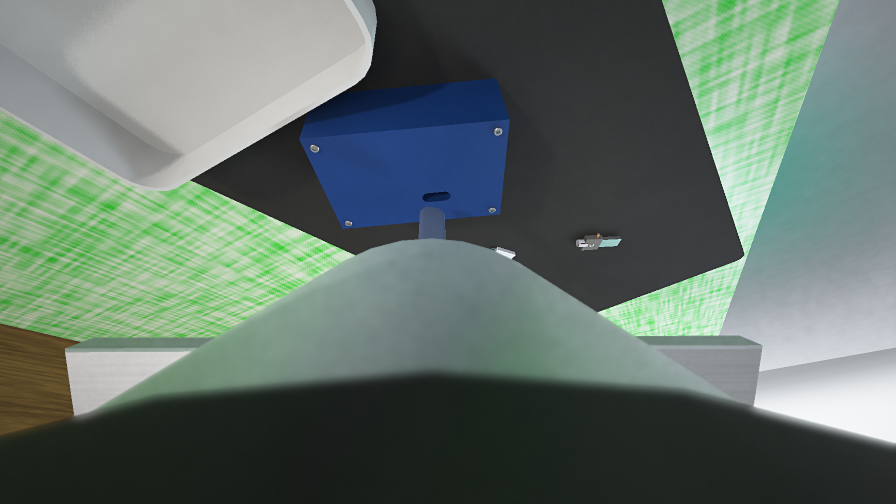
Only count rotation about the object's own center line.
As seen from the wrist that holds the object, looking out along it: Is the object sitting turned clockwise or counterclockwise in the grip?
clockwise
